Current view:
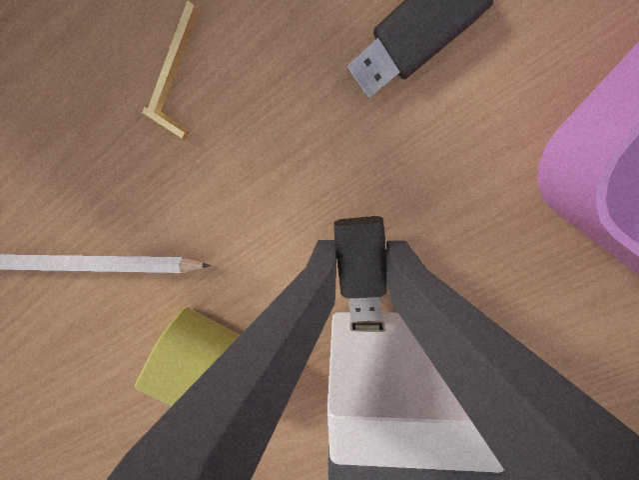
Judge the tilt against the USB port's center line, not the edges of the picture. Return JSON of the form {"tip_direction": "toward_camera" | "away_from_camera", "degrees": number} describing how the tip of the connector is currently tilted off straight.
{"tip_direction": "away_from_camera", "degrees": 2}
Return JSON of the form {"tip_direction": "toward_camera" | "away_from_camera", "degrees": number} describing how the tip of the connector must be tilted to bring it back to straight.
{"tip_direction": "toward_camera", "degrees": 2}
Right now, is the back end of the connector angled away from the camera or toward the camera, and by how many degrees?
Toward the camera, 2 degrees
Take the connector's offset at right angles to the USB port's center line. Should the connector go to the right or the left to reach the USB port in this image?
The right
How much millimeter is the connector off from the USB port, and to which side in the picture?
1 mm to the left
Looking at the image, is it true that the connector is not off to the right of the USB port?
Yes
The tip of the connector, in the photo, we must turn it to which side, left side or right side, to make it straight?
left
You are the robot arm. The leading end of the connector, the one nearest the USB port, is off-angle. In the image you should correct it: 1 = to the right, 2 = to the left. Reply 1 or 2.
2
